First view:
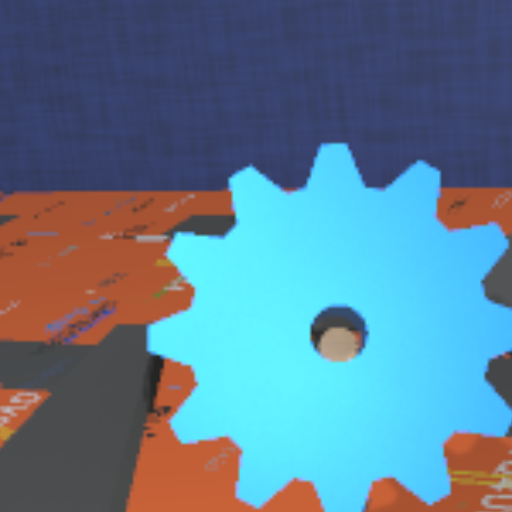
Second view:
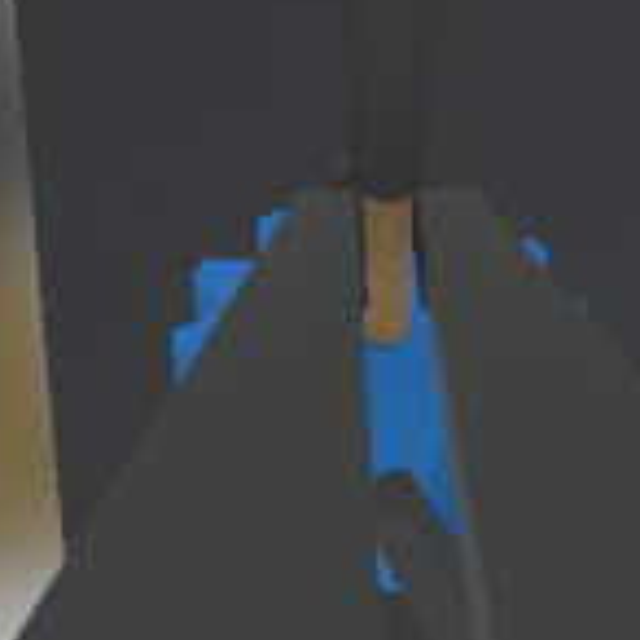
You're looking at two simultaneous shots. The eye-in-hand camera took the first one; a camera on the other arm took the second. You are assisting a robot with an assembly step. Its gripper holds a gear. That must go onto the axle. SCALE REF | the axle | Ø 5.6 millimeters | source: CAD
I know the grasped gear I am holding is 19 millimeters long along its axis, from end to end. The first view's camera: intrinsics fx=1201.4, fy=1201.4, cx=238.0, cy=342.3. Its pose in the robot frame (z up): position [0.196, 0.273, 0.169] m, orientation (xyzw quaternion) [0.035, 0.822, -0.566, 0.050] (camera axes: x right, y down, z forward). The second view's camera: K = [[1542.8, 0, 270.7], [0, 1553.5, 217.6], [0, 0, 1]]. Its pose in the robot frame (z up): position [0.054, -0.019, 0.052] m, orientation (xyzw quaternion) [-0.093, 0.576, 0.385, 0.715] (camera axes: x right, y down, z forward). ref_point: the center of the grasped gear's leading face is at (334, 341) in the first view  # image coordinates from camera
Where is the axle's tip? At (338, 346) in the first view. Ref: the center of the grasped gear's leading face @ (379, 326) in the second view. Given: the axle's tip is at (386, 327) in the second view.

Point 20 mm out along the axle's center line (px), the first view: (343, 339)
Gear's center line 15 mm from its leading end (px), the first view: (337, 335)
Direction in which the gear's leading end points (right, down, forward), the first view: [0.05, 0.05, 1.00]
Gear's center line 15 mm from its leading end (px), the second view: (379, 408)
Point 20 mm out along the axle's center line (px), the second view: (385, 435)
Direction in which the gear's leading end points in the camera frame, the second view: [-0.04, -0.75, -0.66]
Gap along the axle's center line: 0.3 mm
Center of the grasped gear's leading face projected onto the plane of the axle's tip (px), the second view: (379, 324)
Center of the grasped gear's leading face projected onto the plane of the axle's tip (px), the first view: (334, 341)
